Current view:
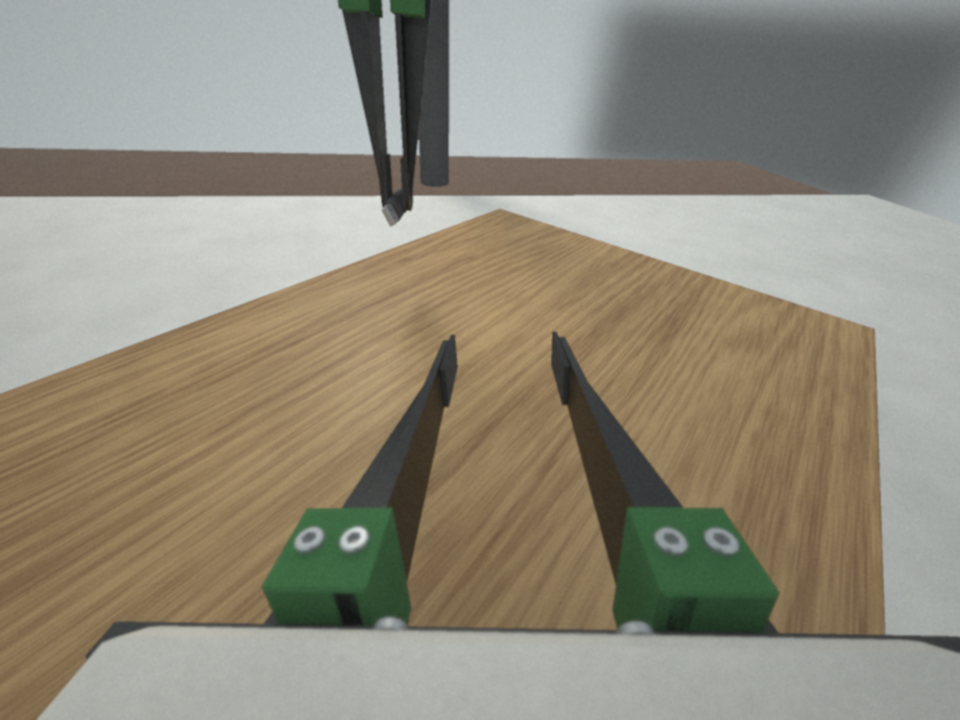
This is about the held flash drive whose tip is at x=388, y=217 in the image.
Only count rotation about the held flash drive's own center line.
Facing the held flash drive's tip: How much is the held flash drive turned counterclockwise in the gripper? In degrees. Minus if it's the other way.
25.7
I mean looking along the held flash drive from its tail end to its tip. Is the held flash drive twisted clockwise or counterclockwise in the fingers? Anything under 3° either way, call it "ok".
clockwise
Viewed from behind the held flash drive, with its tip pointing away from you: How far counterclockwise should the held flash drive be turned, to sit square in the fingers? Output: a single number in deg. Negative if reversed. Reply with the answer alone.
25.7
